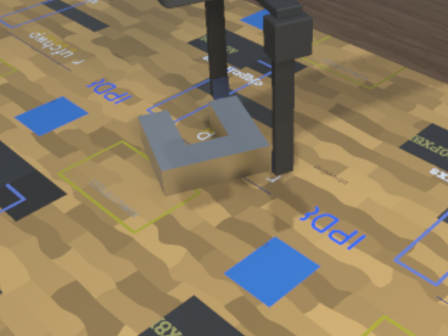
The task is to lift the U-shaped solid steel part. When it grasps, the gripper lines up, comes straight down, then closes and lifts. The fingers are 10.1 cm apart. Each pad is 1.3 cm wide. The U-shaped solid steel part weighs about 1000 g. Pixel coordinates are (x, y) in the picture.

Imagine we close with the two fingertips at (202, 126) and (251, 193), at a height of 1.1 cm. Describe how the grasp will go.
It's held firmly, and lifts cleanly.
